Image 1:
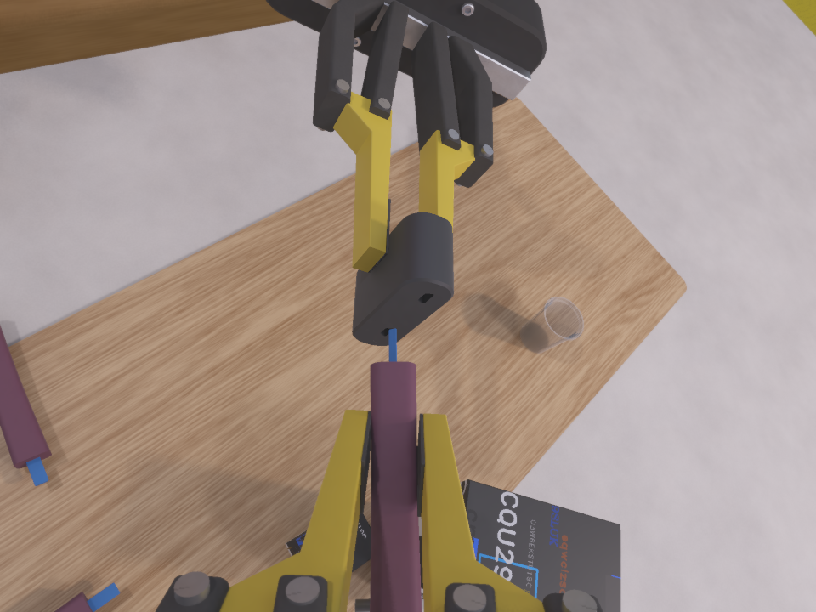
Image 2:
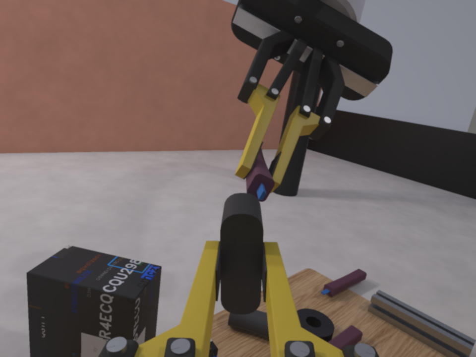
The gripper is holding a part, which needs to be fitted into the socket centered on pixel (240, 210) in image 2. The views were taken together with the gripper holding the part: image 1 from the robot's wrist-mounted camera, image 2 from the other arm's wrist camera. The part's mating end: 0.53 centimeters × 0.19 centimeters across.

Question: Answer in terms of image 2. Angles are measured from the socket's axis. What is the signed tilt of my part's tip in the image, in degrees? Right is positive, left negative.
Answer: 2°
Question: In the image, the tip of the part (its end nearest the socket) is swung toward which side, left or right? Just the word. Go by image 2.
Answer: right
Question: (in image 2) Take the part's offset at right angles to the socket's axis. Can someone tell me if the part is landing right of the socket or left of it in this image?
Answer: It's landing right of it.
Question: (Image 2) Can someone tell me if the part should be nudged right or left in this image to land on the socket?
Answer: It should be nudged left.
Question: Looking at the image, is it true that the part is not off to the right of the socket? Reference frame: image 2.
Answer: No
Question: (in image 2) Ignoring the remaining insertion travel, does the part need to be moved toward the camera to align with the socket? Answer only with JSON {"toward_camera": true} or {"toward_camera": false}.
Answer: {"toward_camera": false}
